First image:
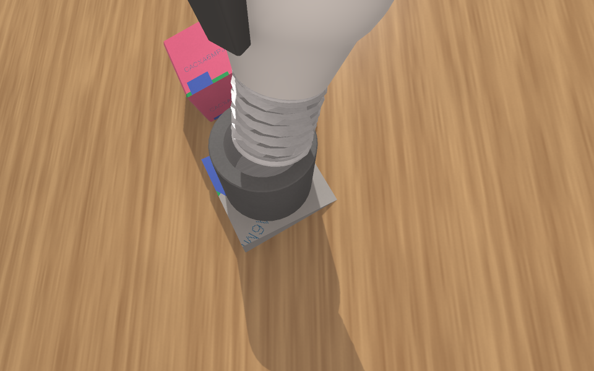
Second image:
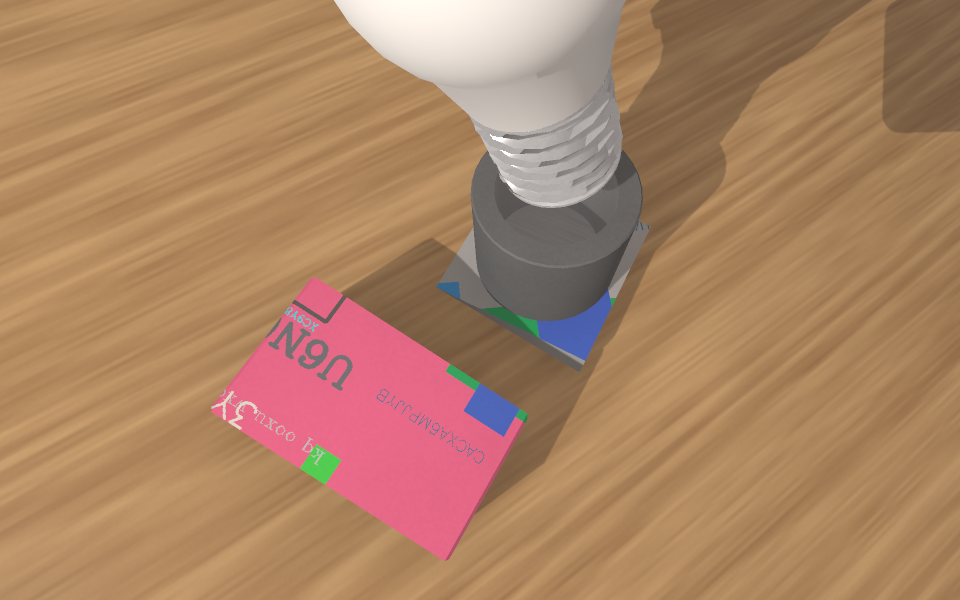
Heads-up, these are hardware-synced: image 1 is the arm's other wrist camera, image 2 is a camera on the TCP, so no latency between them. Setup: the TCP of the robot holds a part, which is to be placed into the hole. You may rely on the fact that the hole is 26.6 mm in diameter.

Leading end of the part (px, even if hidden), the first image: (271, 137)
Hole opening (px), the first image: (263, 141)
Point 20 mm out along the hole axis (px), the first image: (258, 105)
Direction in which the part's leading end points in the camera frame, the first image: [-0.16, 0.60, 0.79]
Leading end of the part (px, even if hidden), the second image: (559, 156)
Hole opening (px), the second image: (556, 190)
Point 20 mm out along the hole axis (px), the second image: (566, 127)
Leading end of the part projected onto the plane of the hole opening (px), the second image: (556, 174)
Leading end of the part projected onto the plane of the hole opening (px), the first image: (272, 147)

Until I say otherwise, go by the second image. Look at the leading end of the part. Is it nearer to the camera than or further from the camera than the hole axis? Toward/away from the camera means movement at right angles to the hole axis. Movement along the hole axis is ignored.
Further

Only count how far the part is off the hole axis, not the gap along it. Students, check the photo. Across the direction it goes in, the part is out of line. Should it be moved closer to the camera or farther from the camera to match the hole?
Closer

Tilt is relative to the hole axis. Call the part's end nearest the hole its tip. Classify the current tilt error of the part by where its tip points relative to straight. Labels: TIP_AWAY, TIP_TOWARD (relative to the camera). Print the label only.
TIP_AWAY

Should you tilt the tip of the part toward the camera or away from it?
toward

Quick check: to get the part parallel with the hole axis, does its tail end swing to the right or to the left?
Right

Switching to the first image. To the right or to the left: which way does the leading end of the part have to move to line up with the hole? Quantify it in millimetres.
Left, 2.8 mm

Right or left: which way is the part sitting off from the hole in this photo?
right
